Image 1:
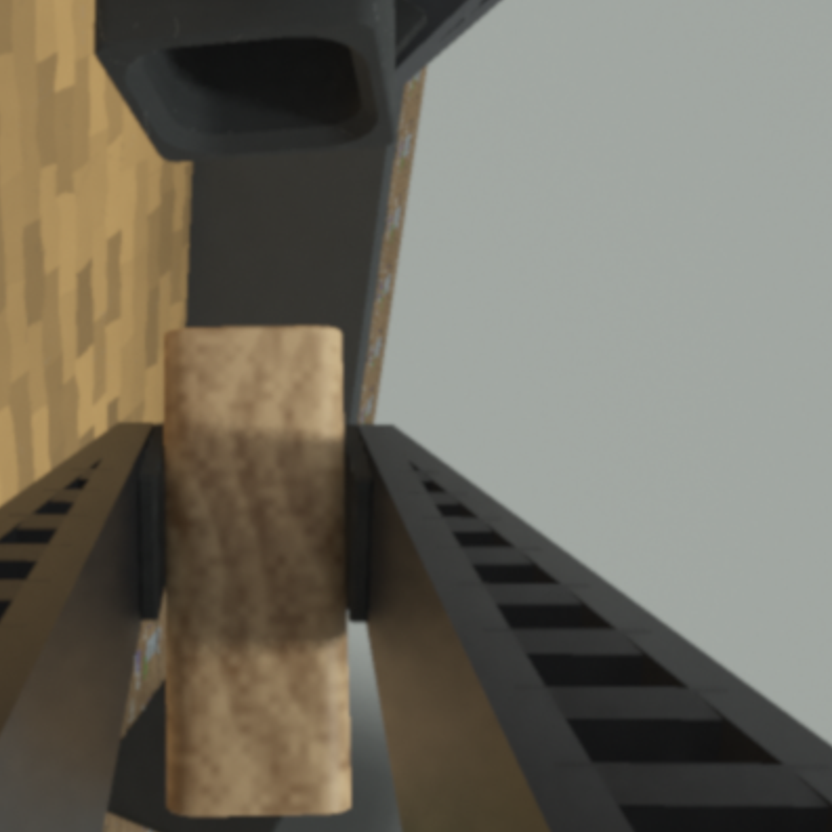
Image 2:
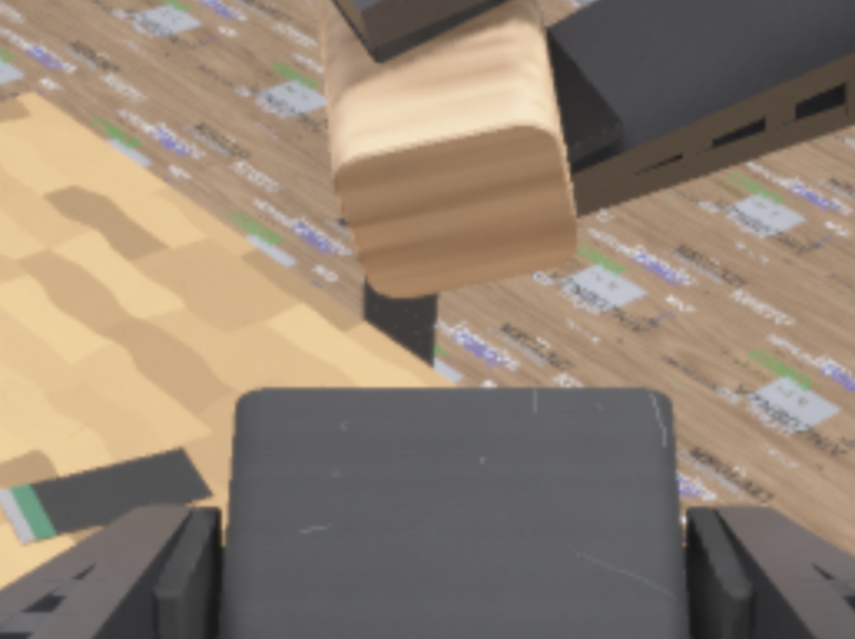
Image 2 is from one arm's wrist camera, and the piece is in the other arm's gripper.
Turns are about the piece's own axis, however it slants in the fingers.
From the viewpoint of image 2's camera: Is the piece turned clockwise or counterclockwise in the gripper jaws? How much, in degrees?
0 degrees
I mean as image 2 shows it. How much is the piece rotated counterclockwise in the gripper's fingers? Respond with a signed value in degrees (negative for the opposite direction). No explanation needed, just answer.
0
